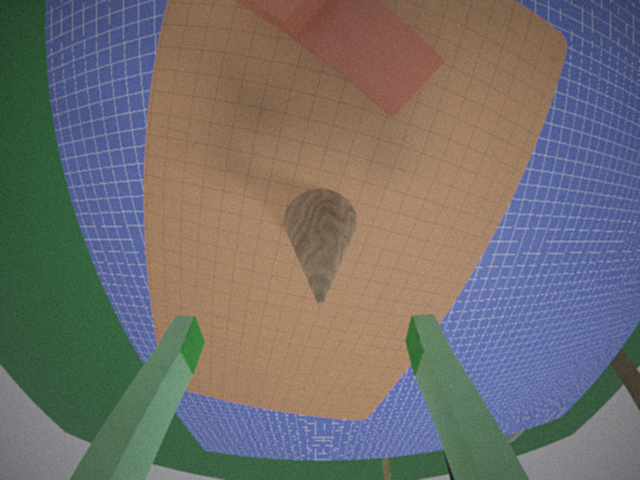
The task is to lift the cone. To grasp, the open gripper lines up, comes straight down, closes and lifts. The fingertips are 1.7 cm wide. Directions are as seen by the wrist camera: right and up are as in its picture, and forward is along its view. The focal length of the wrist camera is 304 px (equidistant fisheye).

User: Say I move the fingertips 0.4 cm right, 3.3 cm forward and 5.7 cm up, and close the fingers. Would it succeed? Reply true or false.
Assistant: false

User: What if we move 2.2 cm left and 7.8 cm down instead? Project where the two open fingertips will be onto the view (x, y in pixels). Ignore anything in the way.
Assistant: (183, 455) and (352, 468)

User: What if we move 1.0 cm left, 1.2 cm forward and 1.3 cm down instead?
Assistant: (192, 345) and (378, 348)

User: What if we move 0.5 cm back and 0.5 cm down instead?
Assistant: (197, 344) and (410, 344)

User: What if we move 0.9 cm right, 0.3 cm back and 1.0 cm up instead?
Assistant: (215, 310) and (430, 306)

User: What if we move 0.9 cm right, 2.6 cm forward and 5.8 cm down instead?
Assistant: (242, 411) and (402, 410)

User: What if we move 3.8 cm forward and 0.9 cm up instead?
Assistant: (224, 296) and (389, 294)

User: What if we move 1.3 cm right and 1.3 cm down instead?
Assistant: (230, 358) and (433, 354)
